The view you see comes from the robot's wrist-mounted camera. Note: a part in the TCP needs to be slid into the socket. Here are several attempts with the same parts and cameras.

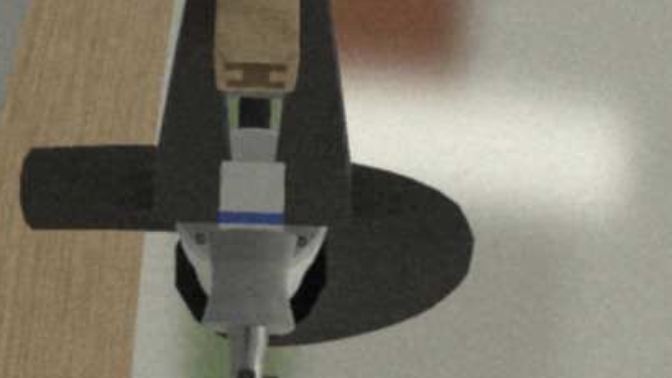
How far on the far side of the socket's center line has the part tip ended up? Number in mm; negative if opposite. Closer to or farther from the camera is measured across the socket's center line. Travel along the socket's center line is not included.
0.0
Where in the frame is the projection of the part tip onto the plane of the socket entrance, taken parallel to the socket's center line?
[255, 75]
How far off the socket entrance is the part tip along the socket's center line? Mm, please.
18.6 mm

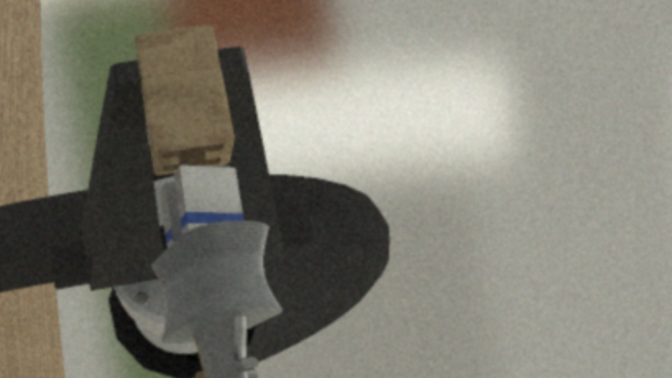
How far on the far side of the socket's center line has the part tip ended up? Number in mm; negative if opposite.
-2.0
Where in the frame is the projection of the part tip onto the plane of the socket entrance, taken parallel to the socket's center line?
[192, 154]
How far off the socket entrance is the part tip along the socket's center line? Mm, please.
4.6 mm

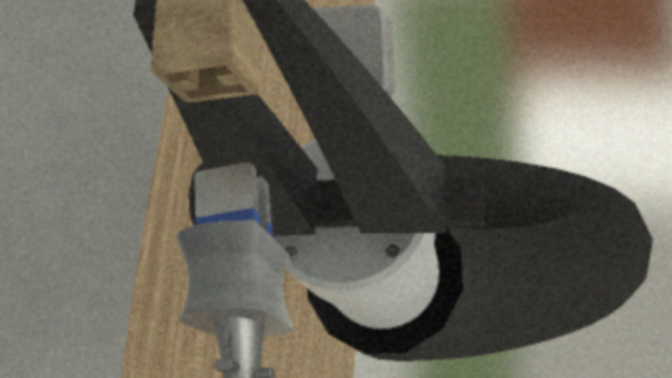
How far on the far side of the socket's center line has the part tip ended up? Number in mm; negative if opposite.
12.1
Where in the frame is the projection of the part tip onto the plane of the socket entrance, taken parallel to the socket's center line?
[234, 110]
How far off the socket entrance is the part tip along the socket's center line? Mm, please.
13.3 mm

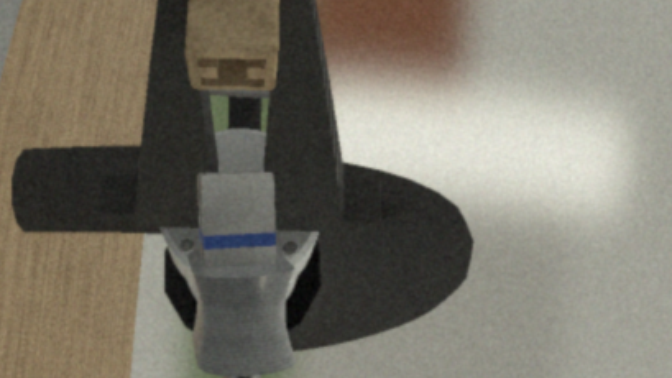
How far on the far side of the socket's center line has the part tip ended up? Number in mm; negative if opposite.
-5.5
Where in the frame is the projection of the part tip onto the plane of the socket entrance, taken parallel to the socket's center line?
[237, 58]
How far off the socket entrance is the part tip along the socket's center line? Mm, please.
19.7 mm
